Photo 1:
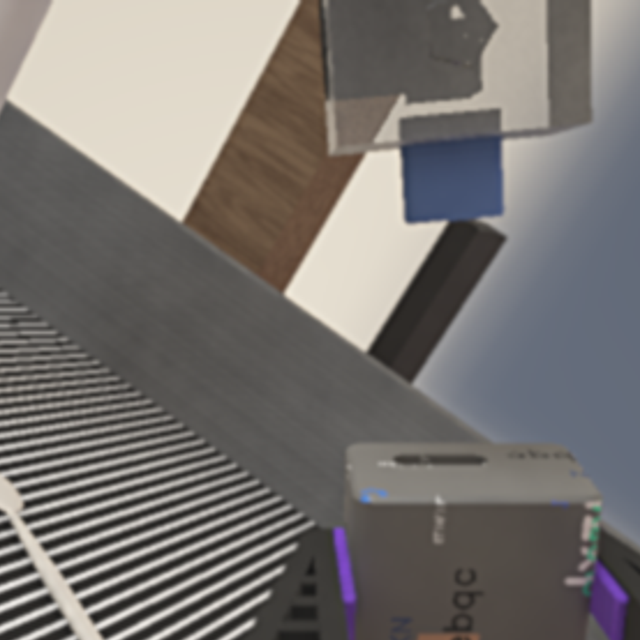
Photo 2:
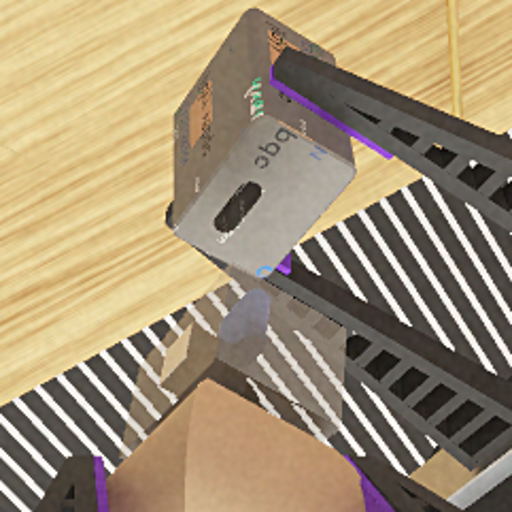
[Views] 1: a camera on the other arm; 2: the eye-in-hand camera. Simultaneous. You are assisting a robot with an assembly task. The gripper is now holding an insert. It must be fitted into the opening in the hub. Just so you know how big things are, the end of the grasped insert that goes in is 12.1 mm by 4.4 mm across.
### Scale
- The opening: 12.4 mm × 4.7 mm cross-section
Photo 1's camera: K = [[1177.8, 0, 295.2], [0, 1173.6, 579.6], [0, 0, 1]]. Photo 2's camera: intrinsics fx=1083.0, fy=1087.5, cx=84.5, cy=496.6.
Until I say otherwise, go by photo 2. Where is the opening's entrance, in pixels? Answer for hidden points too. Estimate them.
(237, 207)

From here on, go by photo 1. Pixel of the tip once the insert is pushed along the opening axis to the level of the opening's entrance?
(440, 459)

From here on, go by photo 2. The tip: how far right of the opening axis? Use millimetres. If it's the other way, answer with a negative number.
0

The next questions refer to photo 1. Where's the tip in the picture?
(454, 220)

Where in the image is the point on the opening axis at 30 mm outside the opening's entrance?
(452, 222)

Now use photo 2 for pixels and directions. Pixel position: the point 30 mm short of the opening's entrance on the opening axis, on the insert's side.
(244, 311)

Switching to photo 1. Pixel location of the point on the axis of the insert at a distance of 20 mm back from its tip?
(446, 40)

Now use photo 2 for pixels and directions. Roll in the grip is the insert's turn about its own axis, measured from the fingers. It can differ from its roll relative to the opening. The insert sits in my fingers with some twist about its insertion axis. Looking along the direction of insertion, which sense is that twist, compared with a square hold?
Clockwise

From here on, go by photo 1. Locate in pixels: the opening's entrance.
(439, 459)

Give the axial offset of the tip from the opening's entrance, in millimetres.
30 mm

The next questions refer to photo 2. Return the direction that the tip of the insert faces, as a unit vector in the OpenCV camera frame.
[0.19, -0.76, 0.62]

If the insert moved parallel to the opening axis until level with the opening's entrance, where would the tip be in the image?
(237, 207)

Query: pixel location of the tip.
(244, 311)

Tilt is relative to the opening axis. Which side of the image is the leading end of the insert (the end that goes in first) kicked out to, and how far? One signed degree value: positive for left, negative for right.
-8.0°

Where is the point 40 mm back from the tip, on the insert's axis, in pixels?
(218, 489)
